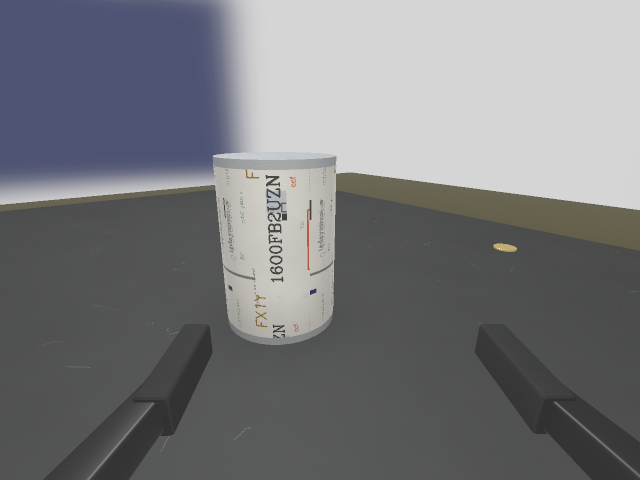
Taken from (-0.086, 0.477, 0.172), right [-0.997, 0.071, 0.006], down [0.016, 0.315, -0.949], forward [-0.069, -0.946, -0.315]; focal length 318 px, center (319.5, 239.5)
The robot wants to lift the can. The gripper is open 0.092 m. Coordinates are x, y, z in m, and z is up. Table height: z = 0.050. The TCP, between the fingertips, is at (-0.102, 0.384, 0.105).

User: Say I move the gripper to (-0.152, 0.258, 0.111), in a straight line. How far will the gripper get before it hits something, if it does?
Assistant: About 0.076 m

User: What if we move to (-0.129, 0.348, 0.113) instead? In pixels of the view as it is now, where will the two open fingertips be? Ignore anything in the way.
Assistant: (290, 272) and (493, 272)

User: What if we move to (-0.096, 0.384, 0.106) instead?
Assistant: (193, 336) and (460, 336)
